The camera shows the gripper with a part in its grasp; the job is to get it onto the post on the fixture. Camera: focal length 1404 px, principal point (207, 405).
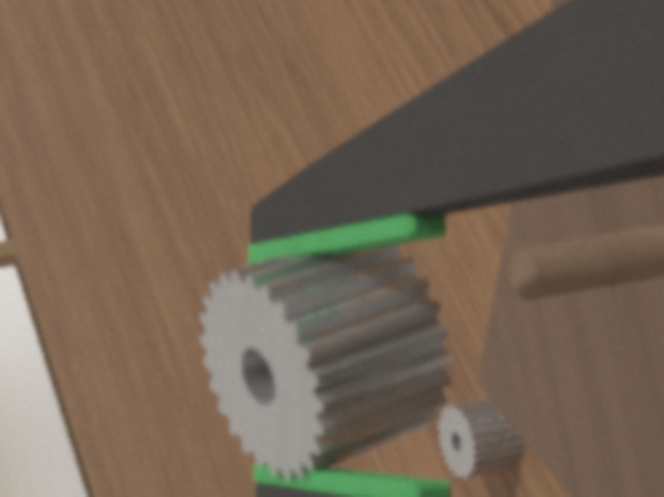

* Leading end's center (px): (383, 331)
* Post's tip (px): (523, 274)
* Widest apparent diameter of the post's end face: 53 px
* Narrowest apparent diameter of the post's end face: 27 px
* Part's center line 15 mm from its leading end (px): (271, 372)
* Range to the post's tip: 16.0 cm
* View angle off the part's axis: 56 deg
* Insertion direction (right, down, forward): [0.94, -0.17, 0.29]
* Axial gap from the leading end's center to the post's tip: 16.0 mm
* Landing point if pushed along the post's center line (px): (511, 309)
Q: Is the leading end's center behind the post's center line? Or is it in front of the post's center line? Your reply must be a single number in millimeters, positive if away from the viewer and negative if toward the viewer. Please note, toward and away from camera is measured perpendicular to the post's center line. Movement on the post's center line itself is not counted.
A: 3.9
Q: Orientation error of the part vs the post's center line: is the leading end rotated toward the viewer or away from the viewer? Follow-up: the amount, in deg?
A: Away, 10 deg
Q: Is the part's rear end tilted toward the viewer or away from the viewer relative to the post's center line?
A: Toward
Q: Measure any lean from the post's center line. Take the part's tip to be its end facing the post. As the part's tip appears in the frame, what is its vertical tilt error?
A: Tip tilted up
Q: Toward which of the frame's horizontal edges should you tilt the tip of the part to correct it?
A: Toward the bottom edge
